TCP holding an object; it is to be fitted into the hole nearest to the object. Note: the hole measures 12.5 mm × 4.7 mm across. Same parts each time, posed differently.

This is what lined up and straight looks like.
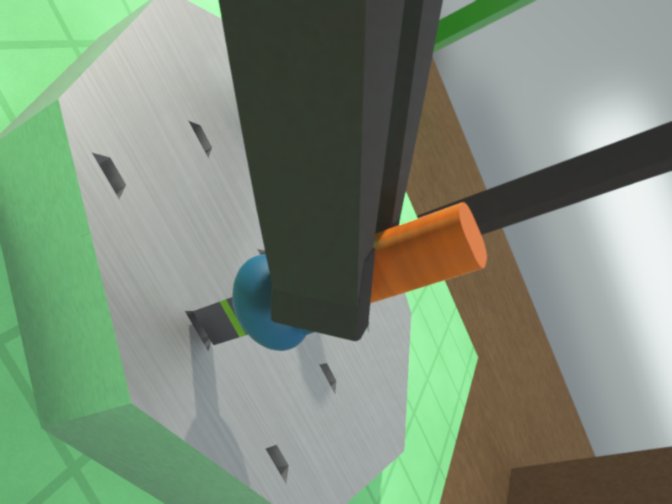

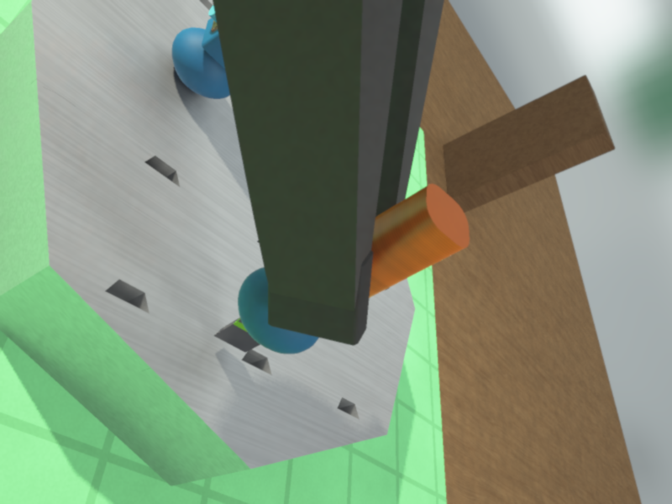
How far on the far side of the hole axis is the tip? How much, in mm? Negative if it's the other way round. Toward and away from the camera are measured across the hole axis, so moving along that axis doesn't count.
-11.7
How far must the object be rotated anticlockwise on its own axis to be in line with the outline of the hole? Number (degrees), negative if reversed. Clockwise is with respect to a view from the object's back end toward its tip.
6.6
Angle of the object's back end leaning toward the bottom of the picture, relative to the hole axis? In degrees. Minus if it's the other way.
-5.4
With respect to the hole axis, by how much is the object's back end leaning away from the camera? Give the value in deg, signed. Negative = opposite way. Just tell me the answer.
-7.5
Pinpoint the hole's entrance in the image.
[257, 360]
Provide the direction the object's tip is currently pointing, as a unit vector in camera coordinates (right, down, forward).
[-0.69, 0.41, 0.60]

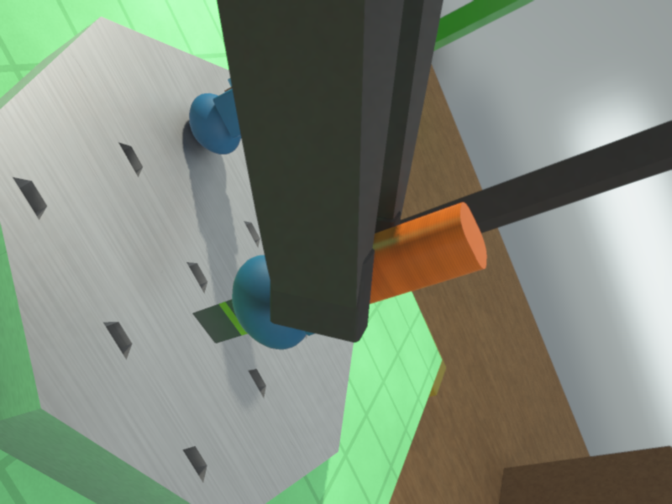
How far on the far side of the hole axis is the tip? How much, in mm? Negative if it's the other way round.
1.2
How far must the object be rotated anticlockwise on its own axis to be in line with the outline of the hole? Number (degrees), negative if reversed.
-9.8
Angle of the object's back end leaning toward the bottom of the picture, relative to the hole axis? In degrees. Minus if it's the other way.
0.0
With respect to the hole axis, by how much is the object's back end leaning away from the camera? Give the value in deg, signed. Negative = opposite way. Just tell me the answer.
0.0
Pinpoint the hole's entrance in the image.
[120, 336]
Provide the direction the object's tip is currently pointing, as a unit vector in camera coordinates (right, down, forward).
[-0.84, 0.30, 0.45]
